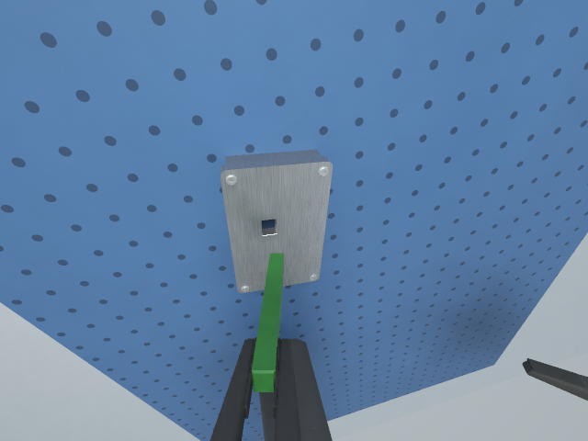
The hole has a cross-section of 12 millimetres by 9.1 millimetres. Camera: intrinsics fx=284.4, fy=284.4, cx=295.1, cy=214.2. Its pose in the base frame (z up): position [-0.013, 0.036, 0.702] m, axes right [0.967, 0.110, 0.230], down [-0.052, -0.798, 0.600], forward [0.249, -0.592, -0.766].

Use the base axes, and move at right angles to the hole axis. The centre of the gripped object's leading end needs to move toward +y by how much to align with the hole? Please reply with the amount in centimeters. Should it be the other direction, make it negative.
+1.56

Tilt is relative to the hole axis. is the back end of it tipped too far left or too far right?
left

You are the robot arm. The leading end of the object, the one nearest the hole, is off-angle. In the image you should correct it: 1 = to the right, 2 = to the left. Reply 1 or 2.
2

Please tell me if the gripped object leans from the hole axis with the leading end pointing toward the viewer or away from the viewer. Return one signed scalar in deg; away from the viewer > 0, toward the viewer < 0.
+17

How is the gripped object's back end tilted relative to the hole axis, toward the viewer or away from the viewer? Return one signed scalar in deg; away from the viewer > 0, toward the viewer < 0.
-17

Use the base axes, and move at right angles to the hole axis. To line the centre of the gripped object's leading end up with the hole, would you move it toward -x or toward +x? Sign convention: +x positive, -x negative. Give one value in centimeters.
-0.37

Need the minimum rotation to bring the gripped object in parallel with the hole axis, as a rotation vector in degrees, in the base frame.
[13, 15, 0]

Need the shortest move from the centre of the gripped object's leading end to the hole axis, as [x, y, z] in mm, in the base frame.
[-3.7, 15.6, 0.0]

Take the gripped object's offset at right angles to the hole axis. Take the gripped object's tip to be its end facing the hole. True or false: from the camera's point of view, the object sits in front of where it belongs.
False

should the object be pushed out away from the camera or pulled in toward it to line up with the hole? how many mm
pulled in toward the camera, 16.0 mm

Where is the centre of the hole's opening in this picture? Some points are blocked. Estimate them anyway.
x=269, y=227

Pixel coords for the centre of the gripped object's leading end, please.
x=277, y=260

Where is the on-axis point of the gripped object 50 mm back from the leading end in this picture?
x=270, y=320

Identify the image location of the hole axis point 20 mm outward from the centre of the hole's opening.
x=274, y=250

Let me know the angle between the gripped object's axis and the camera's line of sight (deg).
33°

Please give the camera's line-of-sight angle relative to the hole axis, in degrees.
41°

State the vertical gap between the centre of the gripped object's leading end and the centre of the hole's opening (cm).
1.34 cm

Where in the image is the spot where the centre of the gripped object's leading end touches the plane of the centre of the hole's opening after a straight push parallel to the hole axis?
x=273, y=245

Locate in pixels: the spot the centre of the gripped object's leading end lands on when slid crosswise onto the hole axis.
x=272, y=242
